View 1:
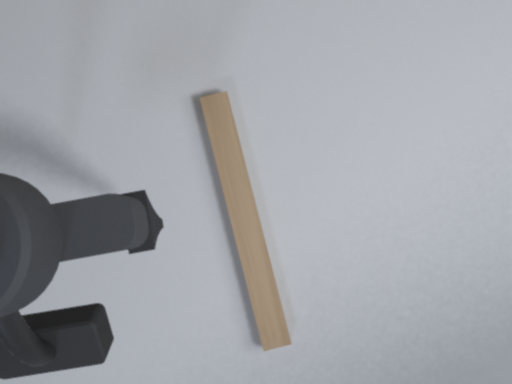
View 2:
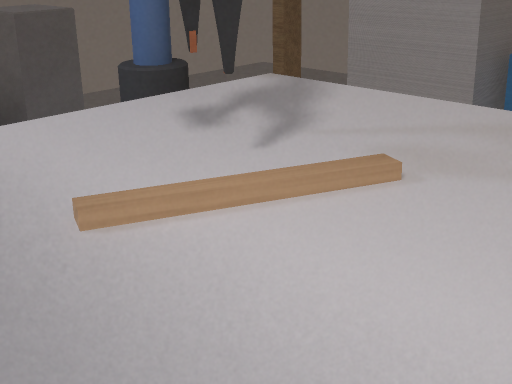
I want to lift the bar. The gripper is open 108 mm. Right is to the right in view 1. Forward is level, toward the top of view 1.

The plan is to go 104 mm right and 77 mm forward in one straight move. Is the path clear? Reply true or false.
true
